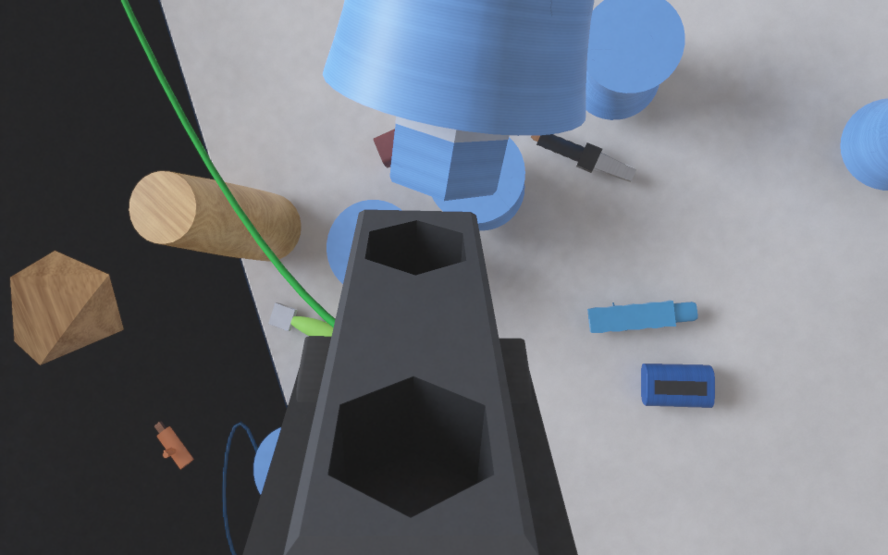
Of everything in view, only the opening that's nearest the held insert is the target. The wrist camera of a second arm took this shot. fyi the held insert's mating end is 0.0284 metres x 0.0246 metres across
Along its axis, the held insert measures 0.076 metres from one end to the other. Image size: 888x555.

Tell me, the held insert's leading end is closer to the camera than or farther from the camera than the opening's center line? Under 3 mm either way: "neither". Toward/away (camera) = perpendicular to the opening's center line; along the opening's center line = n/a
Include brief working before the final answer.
Leading end at [441, 177], opening at [416, 245]
Gap along the axis ≈ 19.1 mm
Pushed straight in, it lands at [439, 246]
Its miss has a component of 0.6 px closer to the camera
Scale that way ≈ 1.9 px/mm
Offset = 0.6 / 1.9 = 0.3 mm
Answer: neither
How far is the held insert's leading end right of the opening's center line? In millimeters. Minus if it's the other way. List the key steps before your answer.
Leading end at [441, 177], opening at [416, 245]
Gap along the axis ≈ 19.1 mm
Pushed straight in, it lands at [439, 246]
Its miss has a component of 23.1 px right
Scale that way ≈ 3.88 px/mm
Offset = 23.1 / 3.88 = 6.0 mm
Answer: 6.0
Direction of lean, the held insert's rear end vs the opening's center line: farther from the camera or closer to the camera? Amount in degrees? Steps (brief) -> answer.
If it were straight, the held insert would be seen about 68° from end-on
It's seen about 68° from end-on
Its rear end leans 68 - 68 = 0°
Answer: 0 degrees
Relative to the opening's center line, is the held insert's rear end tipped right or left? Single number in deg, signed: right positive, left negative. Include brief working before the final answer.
Leading end at [441, 177]
30 mm back along its center line: [463, 44]
If it were straight, that would be at [447, 43]
The difference has a component of 16.4 px right
At about 4.74 px/mm, that's 16.4 / 4.74 = 3.5 mm
Its rear end leans asin(3.5 / 30) = 7° that way, so its leading end points left
Answer: 7
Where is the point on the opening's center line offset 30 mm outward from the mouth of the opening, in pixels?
[417, 130]
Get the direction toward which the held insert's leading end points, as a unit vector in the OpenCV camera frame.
[-0.15, 0.83, 0.53]
